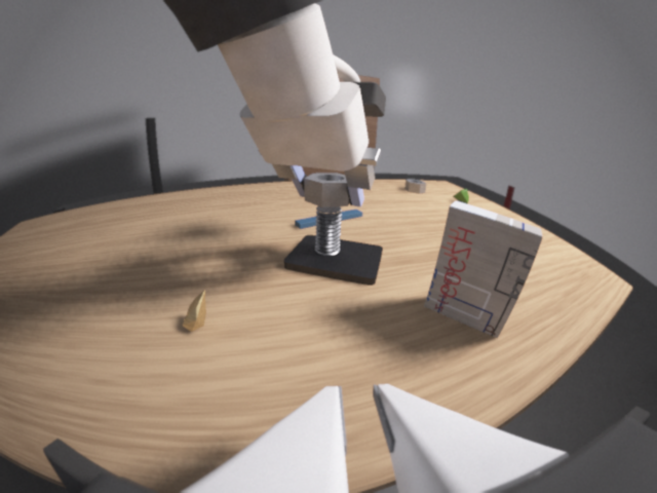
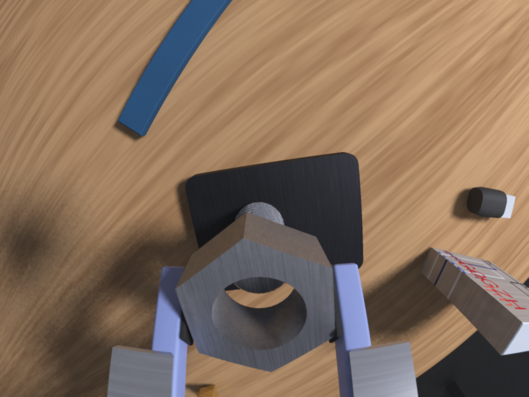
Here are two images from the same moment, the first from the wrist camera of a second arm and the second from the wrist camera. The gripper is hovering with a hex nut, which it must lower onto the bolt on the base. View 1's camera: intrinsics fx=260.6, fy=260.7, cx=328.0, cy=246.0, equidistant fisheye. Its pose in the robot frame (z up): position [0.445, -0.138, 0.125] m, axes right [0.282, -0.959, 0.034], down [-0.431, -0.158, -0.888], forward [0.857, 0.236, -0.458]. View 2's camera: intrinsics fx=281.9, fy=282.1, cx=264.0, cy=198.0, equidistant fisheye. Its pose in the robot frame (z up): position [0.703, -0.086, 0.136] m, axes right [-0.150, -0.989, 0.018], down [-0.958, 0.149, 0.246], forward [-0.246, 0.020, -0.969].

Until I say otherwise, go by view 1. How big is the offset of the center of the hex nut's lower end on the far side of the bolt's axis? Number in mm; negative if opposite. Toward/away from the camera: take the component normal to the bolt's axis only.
0.0
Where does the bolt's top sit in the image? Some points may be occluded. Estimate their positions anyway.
(329, 207)
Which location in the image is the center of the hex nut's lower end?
(329, 200)
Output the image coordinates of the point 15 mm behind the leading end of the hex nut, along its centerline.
(330, 183)
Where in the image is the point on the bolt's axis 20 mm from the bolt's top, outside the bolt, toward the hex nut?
(329, 186)
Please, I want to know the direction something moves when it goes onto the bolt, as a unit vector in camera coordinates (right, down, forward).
[-0.03, 0.89, 0.46]
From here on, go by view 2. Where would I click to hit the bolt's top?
(258, 266)
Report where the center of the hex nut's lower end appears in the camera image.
(258, 277)
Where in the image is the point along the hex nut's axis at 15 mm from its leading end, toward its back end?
(259, 305)
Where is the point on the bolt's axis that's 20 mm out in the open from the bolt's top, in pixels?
(258, 300)
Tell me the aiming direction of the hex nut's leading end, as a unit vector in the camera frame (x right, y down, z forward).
[-0.02, -0.25, 0.97]
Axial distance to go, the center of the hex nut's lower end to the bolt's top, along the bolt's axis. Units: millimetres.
7.3 mm
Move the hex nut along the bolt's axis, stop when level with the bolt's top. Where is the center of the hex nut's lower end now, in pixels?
(258, 266)
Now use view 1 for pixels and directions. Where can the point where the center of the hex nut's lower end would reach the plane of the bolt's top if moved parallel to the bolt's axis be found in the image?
(329, 207)
